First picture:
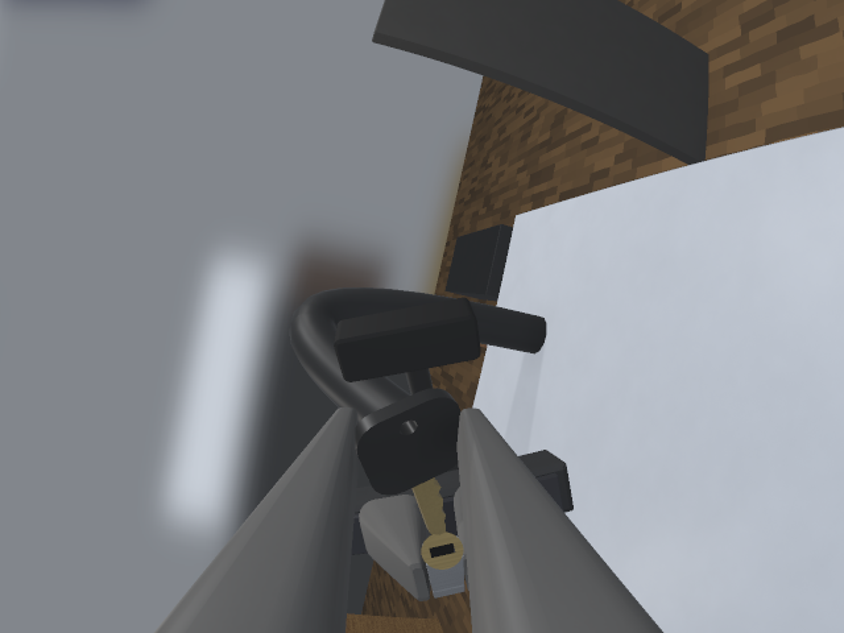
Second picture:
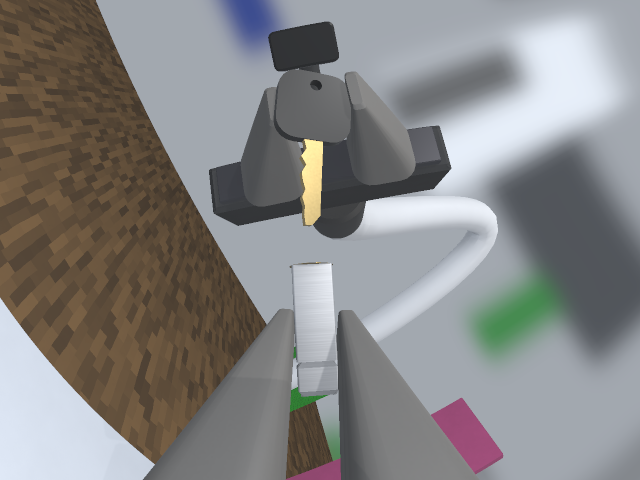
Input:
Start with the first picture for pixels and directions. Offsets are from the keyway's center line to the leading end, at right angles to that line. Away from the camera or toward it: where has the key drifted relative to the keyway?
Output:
Away from it
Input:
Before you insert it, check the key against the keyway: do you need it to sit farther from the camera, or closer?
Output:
Closer
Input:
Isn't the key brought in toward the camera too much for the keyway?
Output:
No
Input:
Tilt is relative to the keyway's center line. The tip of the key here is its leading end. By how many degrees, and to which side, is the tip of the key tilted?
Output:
6° to the right
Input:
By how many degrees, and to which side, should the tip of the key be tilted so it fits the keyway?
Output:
6° to the left
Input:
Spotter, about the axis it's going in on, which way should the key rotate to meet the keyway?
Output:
Clockwise
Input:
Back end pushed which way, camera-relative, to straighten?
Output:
Toward the camera.
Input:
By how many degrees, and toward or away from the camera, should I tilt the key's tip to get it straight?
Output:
6 degrees, away from the camera.
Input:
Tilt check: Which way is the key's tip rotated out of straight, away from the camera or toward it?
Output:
The tip is rotated 6° toward the camera.
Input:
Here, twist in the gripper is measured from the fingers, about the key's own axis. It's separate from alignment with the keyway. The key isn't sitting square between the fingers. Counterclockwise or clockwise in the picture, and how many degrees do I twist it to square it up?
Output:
Clockwise, 23°
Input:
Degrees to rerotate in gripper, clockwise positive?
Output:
+23°
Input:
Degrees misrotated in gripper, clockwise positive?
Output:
-23°
